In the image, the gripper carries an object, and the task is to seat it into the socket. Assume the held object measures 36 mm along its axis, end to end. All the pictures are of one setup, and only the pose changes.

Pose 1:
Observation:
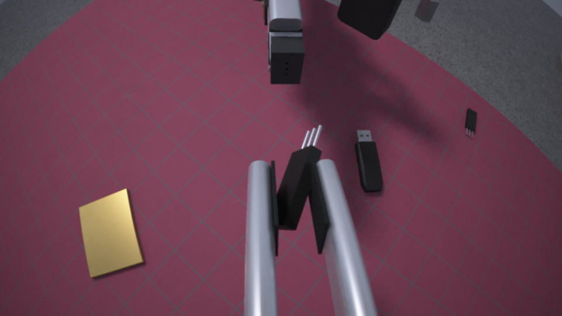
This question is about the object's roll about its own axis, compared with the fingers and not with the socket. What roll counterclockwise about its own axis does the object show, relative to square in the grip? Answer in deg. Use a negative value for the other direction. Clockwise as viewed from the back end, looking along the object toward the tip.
-28.6
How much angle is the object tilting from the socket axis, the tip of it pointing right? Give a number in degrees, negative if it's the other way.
21.6
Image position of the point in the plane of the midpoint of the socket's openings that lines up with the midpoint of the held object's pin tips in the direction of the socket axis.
(305, 59)

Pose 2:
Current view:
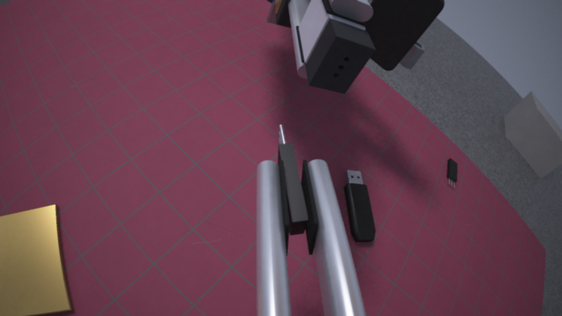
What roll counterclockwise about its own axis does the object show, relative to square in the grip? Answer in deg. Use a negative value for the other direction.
0.1
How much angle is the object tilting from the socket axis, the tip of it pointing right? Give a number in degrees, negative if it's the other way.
-6.2
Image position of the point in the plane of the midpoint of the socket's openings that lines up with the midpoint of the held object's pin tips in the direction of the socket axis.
(279, 119)

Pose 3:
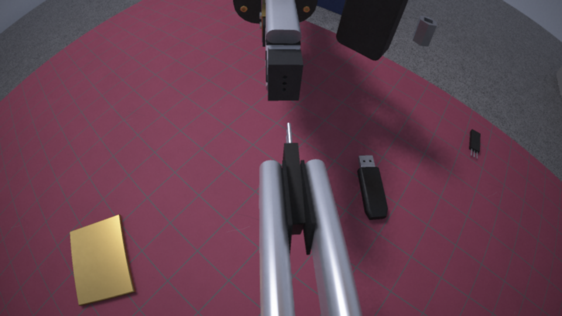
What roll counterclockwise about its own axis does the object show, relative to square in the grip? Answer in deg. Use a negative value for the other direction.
0.0
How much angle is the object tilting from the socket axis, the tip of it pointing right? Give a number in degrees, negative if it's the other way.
0.0
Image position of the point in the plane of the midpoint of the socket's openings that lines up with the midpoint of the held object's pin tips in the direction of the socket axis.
(284, 83)

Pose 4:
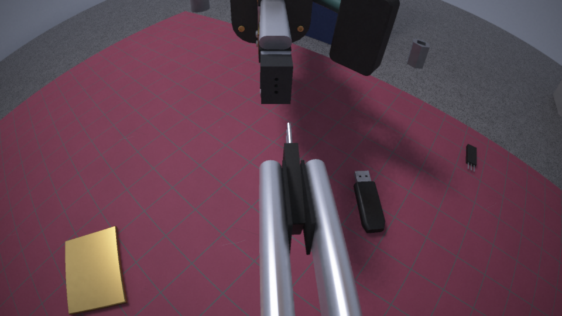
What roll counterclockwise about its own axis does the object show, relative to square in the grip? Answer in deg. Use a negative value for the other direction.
0.0
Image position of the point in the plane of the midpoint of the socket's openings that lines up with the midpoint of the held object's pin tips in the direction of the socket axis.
(283, 82)
